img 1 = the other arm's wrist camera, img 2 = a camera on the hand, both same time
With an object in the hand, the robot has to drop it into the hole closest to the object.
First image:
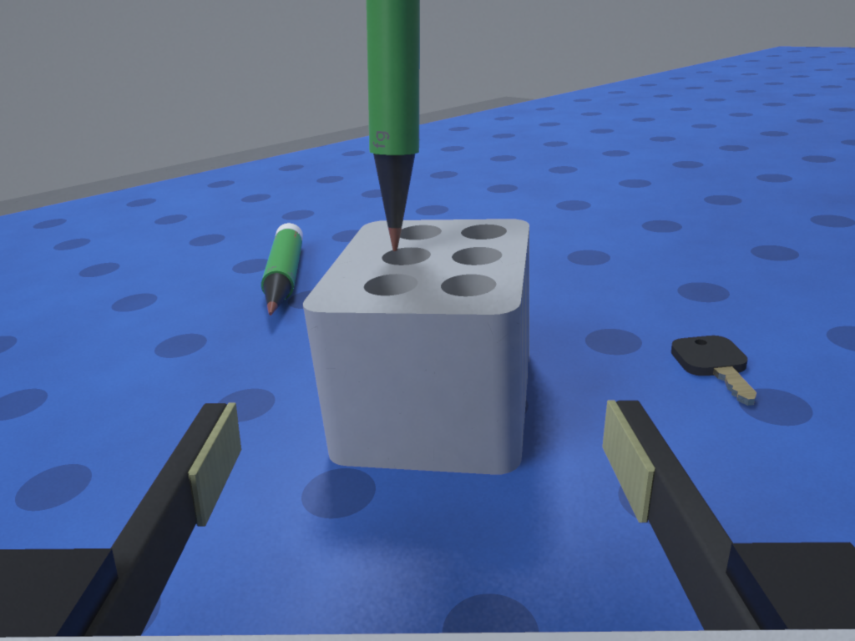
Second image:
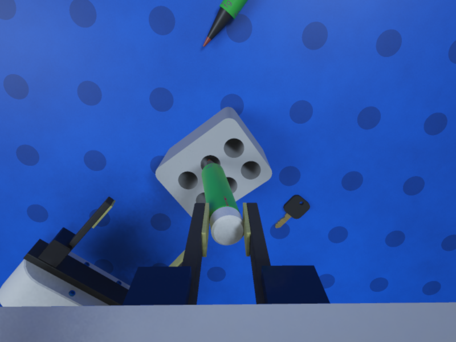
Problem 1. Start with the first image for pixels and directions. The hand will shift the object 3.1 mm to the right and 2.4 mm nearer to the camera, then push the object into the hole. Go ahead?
No. Swing the object's tail end 5° to the left and 6° nearer to the camera, pivoting on its leading end. Then make that move, and guide it straight in.
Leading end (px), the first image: (395, 250)
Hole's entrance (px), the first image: (406, 255)
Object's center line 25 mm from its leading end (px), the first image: (394, 164)
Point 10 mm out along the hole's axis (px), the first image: (403, 223)
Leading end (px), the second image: (209, 160)
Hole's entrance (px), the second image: (210, 164)
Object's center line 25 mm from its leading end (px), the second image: (212, 172)
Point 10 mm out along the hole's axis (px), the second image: (209, 169)
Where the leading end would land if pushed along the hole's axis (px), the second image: (209, 159)
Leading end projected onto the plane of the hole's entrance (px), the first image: (395, 254)

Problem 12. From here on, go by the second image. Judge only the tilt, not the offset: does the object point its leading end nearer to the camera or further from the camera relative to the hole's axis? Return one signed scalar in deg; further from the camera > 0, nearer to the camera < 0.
3

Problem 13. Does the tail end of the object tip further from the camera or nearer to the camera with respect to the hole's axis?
Nearer
